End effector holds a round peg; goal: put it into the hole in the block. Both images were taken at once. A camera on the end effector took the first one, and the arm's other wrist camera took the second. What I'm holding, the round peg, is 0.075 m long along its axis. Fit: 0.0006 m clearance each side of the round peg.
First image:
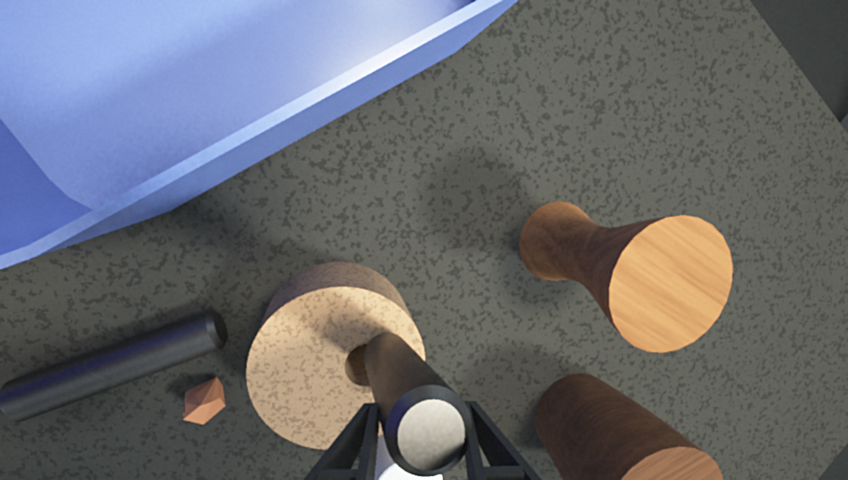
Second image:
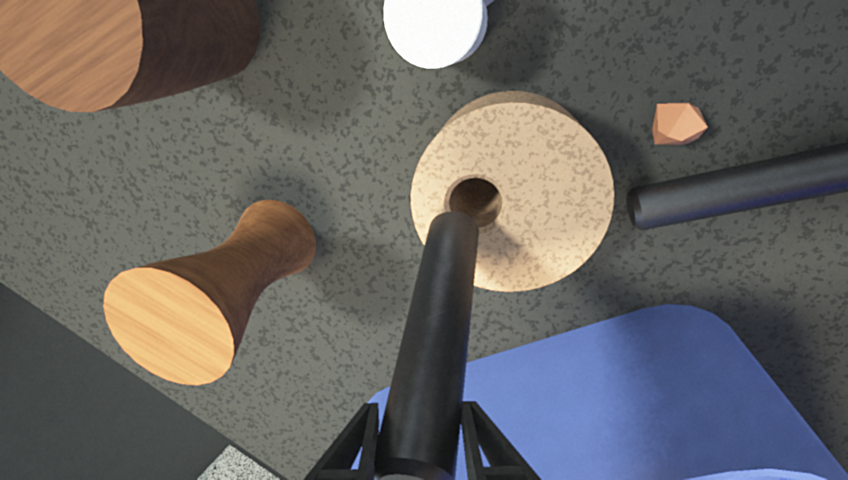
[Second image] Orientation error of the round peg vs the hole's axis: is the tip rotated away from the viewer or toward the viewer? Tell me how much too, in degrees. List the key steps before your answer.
Tip at (454, 227)
50 mm back along its center line: (430, 367)
If it were straight, that would be at (427, 321)
The difference has a component of 49.3 px away from the viewer
At about 3.74 px/mm, that's 49.3 / 3.74 = 13.2 mm
Its tail end leans asin(13.2 / 50) = 15° that way, so its tip points toward the viewer
Answer: Toward, 15°

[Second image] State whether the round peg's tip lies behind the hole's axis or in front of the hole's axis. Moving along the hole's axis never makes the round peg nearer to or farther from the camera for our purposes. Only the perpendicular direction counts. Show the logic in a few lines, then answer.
The second image: tip at (454, 227), hole at (475, 205)
The first image: tip at (386, 354), hole at (368, 367)
Let g be the gap along the axis, d the offset away from the second image's camera, and s the offset to the right in the second image
s ≈ -4.5 mm
In the second image it looks 8.1 mm out along the axis: 0.34 g + 0.94 d + 0.05 s = 8.1
In the first image it looks -2.8 mm out along the axis: 0.47 g - 0.84 d - 0.27 s = -2.8
Solving: g = 4.4 mm, d = 7.3 mm
Answer: Behind

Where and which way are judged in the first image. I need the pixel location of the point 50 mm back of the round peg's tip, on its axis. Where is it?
(408, 394)

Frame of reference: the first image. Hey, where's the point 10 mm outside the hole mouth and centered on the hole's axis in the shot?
(371, 381)

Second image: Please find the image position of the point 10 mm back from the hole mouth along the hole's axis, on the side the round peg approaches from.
(472, 216)

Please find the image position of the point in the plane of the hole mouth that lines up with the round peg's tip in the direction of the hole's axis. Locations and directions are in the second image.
(455, 222)

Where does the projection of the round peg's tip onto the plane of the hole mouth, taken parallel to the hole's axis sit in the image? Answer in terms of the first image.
(384, 348)

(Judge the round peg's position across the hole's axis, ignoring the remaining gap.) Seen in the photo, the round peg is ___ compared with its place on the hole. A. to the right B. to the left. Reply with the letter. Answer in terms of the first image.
A

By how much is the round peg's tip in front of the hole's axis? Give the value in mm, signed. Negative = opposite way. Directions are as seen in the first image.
5.2
